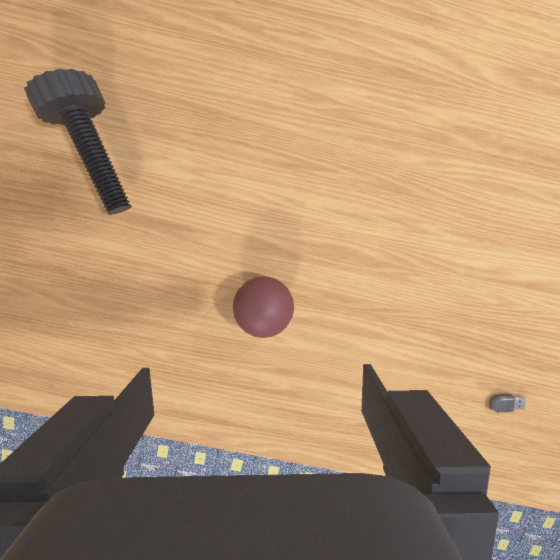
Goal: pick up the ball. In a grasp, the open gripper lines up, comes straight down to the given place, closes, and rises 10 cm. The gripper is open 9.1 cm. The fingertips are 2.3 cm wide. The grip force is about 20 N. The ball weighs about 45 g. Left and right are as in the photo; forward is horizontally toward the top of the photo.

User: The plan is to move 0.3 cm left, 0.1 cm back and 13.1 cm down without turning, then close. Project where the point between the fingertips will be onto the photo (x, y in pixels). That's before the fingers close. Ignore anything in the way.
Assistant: [263, 305]

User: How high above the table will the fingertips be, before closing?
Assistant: 3.2 cm

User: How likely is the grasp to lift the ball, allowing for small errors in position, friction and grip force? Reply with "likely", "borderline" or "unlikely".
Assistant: likely
